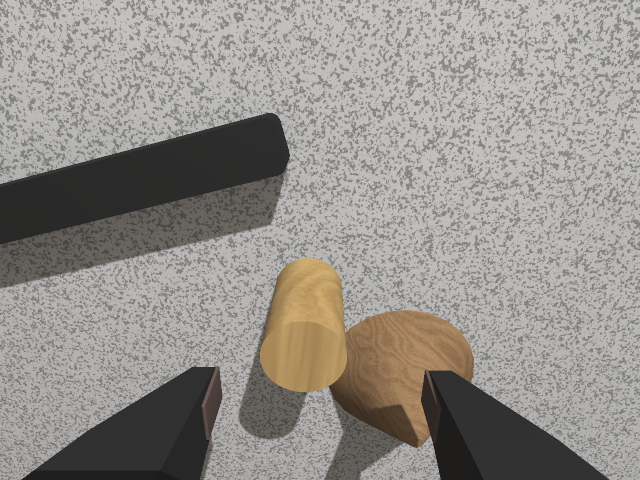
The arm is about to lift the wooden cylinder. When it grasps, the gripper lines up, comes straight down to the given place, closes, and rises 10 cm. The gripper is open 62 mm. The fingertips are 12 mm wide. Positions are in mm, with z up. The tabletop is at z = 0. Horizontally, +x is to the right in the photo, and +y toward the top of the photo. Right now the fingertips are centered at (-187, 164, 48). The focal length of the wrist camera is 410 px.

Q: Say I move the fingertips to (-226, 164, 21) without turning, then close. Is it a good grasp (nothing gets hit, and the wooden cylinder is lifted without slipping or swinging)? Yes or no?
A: No

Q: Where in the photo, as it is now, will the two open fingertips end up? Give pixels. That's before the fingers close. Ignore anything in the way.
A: (133, 331) and (300, 333)
